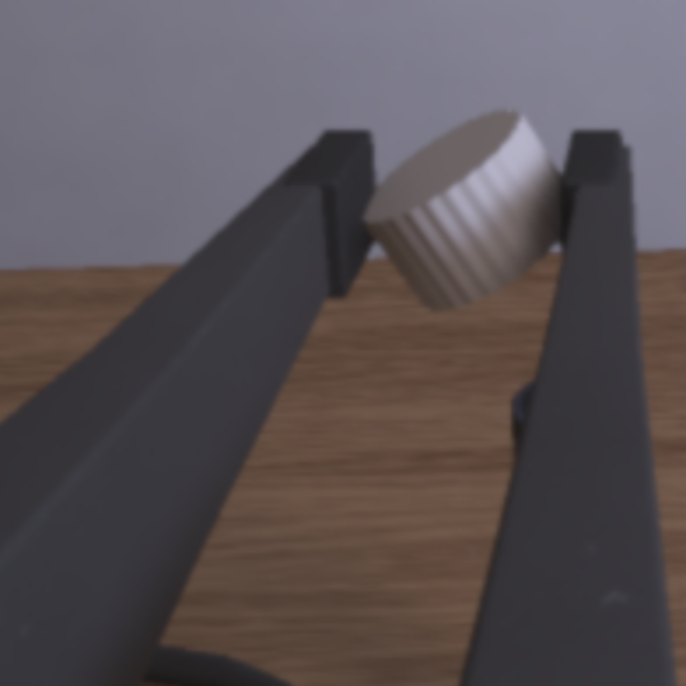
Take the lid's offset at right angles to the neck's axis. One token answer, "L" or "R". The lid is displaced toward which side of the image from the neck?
L
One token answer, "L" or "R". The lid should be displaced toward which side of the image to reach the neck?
R
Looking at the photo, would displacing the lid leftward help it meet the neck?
No
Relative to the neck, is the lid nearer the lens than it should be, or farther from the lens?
Nearer
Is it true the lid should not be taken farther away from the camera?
No
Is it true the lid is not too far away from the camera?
Yes
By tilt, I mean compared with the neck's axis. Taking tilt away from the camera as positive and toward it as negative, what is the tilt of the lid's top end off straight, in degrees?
+5°
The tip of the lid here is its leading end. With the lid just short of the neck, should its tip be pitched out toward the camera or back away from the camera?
Back away from the camera
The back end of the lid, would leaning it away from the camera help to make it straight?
No
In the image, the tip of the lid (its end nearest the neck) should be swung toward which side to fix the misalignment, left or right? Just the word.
left
